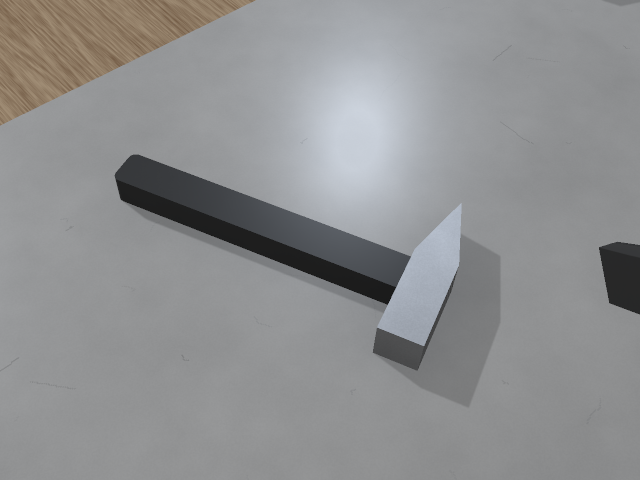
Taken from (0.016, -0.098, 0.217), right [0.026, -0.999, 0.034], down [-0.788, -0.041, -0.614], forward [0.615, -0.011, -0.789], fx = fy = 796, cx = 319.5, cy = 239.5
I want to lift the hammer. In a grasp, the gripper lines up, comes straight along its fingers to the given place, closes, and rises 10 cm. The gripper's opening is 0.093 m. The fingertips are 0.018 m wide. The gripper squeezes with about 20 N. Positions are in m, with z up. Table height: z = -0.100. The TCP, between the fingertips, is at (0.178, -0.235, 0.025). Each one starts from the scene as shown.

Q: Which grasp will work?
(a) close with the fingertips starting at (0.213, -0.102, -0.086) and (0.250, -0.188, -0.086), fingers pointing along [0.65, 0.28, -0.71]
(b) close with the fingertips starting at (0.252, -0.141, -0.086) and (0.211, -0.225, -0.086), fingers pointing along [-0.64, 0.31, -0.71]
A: (b)
